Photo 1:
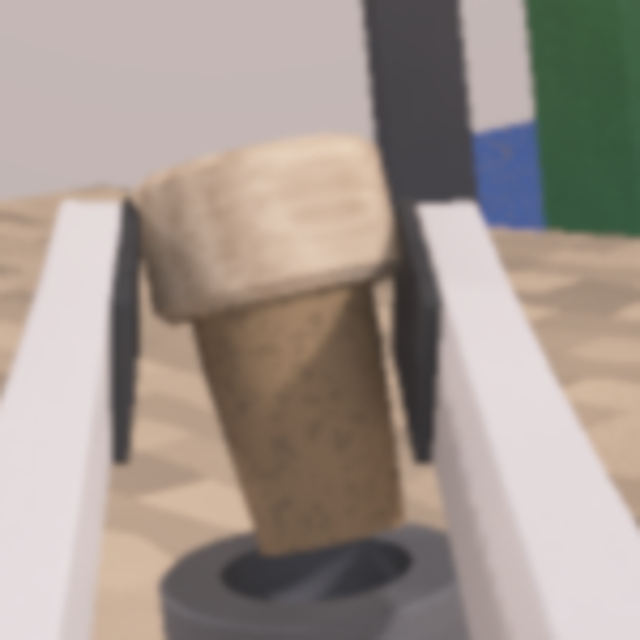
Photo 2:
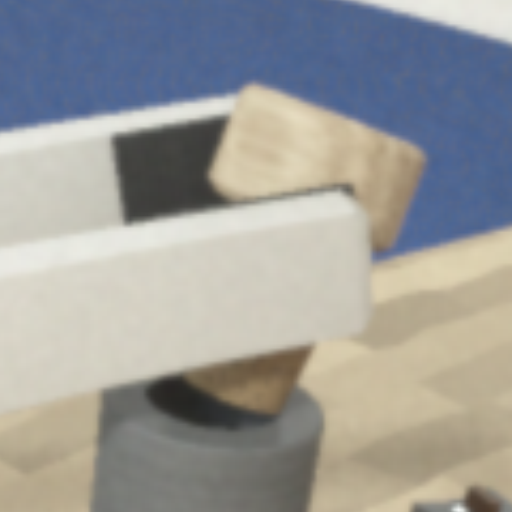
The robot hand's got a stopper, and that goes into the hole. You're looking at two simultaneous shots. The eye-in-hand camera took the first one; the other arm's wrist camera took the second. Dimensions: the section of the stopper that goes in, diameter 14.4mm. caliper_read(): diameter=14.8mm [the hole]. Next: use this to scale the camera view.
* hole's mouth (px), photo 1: (316, 567)
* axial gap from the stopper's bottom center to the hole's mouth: 2 mm
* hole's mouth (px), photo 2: (214, 399)
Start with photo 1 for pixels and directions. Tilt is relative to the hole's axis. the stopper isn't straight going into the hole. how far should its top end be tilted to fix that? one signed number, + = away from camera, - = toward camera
-15.7°
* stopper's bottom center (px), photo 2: (232, 390)
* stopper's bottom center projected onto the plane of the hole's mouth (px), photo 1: (336, 559)
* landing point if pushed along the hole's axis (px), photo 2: (230, 406)
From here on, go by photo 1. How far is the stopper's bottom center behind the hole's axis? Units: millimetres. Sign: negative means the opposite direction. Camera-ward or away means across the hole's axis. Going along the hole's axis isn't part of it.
1
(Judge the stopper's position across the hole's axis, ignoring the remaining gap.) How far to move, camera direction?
1 mm toward the camera.
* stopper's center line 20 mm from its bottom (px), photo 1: (280, 297)
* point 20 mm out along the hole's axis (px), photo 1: (293, 326)
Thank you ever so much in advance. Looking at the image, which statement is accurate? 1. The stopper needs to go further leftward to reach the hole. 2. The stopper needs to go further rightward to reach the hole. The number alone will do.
1
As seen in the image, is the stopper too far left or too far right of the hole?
Too far right
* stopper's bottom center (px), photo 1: (334, 538)
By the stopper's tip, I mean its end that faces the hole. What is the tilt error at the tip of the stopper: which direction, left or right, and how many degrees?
Right, 7.1°
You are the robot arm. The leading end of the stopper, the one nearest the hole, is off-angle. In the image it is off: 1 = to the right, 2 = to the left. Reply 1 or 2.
1
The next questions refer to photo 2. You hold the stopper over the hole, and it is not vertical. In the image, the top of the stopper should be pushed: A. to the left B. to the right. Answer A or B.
A
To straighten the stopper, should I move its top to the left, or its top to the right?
Top to the left
